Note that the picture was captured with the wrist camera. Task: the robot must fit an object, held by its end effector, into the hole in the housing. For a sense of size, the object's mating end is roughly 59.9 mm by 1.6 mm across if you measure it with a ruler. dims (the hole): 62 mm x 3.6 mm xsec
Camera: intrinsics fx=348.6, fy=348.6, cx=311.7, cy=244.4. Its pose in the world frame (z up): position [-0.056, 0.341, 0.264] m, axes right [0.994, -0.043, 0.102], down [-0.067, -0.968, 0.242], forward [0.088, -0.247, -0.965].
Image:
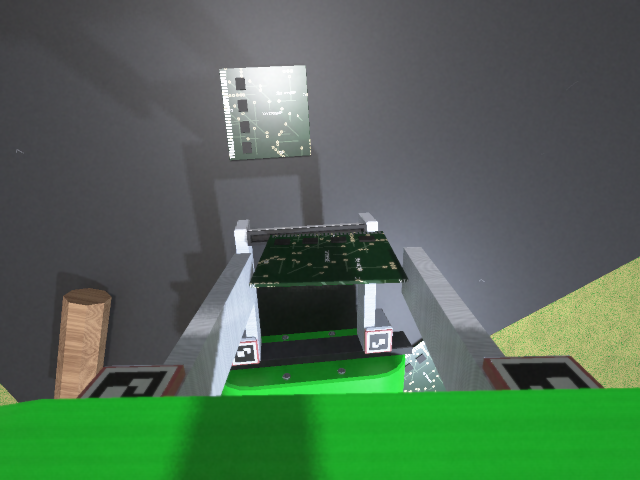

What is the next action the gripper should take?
Tilt the object's rear end 6° right and 14° toward the top of the picture, pivoting on its leading end. Shift the object 9.4 mm left and 0.8 mm toward the bottom of the picture. Then slide it straight in.
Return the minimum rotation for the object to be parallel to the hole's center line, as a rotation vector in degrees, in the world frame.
[-13, 7, -1]
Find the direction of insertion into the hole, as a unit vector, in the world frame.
[0.01, -0.13, -0.99]
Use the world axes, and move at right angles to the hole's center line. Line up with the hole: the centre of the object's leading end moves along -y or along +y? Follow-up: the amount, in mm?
-y, 0.3 mm
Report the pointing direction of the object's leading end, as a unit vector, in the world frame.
[0.13, 0.10, -0.99]
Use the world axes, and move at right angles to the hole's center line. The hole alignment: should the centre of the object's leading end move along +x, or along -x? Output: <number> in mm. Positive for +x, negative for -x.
-9.4
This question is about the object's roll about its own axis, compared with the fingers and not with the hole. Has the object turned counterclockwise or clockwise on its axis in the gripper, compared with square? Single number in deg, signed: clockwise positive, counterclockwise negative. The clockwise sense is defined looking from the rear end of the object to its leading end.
0
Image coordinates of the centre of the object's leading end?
[326, 234]
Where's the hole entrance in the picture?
[308, 235]
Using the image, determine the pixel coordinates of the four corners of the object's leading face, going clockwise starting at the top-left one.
[272, 235], [380, 230], [380, 233], [272, 237]
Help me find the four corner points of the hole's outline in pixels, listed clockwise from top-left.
[250, 235], [363, 228], [363, 234], [251, 242]
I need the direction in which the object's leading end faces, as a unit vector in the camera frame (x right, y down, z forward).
[0.03, -0.34, 0.94]
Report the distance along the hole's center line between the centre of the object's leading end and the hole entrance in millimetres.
Unclear when looking along the axis: roughly 0 to 14 mm. A side view would settle it.
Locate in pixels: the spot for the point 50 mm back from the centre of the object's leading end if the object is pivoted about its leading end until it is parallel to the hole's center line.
[342, 244]
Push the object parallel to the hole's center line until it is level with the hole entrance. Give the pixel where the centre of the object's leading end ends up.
[325, 233]
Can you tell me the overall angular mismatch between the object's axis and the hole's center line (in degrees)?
15°
